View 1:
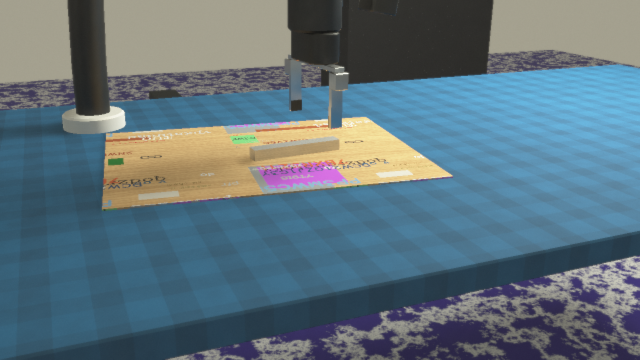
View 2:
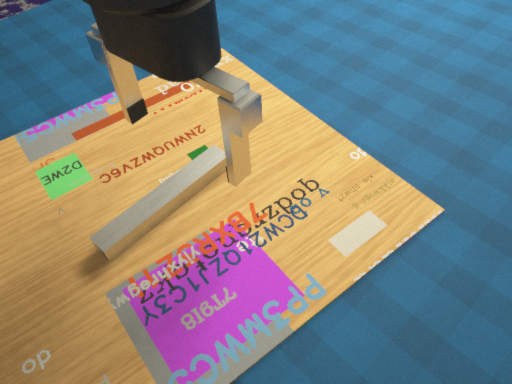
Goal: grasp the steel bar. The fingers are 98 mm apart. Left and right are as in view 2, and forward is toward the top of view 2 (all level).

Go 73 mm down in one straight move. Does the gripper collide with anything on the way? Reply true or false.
true
